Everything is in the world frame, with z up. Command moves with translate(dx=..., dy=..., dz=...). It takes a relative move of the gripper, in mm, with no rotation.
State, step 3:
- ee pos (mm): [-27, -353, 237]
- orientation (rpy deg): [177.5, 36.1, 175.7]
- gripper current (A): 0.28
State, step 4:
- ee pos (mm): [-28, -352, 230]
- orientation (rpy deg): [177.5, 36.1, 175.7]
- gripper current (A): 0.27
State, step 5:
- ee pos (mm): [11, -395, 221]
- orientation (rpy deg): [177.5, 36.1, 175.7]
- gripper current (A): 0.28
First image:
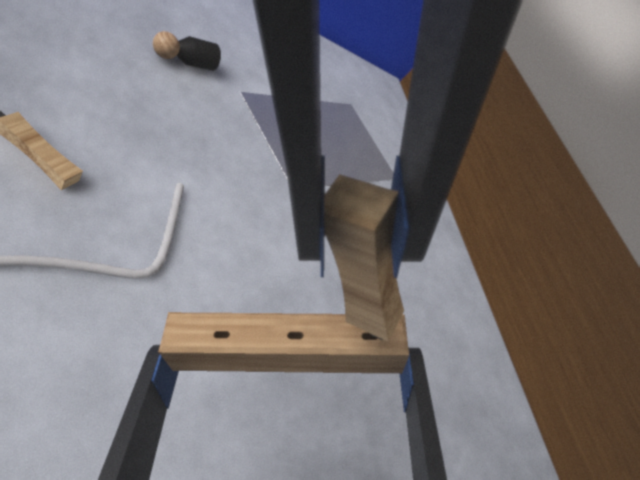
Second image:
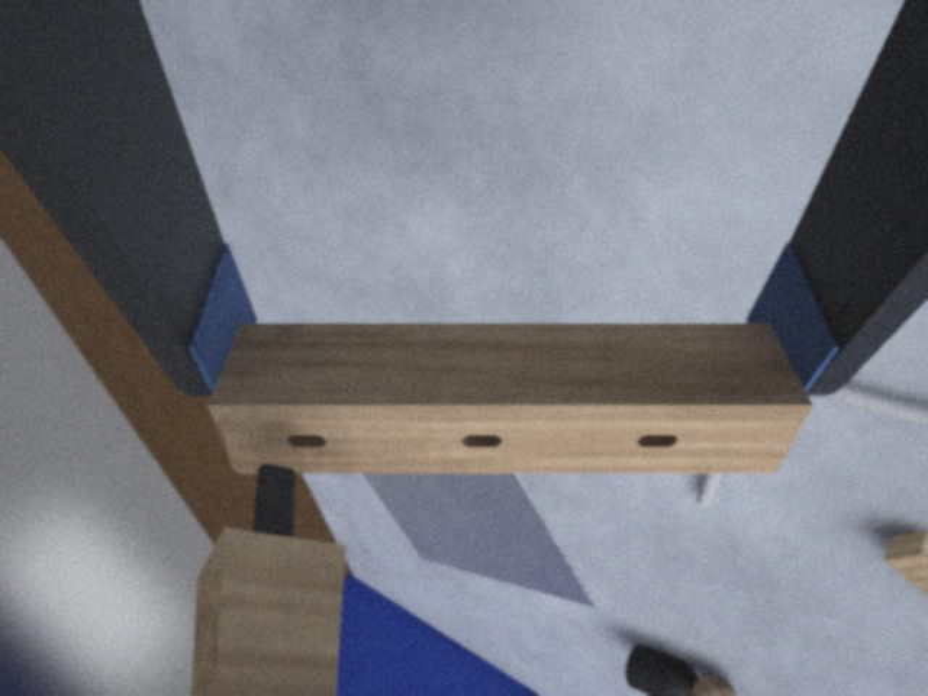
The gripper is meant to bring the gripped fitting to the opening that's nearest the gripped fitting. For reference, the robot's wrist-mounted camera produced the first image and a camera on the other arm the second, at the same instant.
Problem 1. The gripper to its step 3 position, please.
translate(dx=-38, dy=42, dz=16)
